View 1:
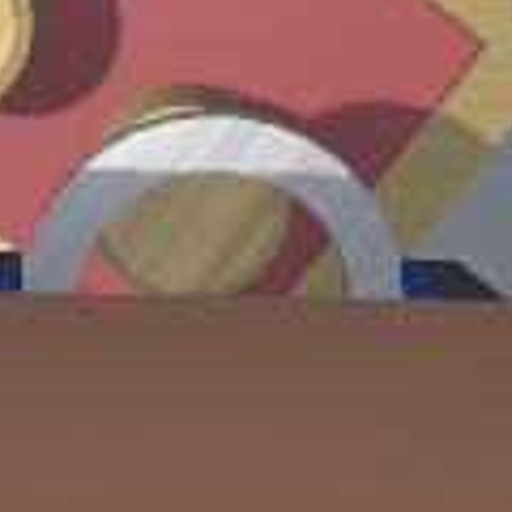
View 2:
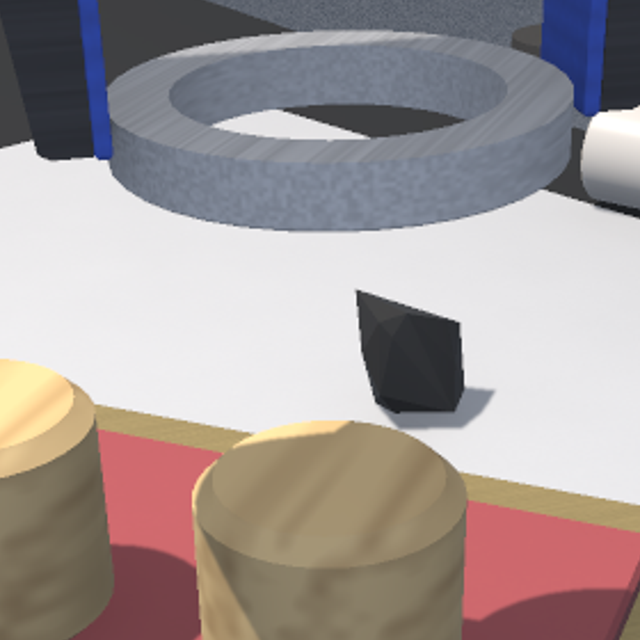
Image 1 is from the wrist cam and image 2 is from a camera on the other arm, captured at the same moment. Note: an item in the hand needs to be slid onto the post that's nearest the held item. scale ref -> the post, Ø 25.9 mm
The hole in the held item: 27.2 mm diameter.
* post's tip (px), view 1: [189, 210]
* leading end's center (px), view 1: [211, 290]
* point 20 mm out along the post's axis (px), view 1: [195, 255]
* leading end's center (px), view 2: [339, 151]
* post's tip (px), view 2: [329, 474]
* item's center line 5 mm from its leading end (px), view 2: [337, 90]
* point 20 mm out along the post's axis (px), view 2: [325, 272]
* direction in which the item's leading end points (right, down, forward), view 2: [0.02, 0.84, 0.54]
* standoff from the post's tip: 31 mm
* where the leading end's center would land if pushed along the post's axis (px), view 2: [343, 475]
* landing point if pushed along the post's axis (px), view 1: [198, 214]
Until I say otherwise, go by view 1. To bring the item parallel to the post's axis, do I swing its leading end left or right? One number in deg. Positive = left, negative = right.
0
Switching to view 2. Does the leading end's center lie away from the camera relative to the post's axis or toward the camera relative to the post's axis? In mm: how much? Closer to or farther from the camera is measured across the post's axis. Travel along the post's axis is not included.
0 mm
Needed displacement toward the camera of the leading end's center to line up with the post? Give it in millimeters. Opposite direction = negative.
0
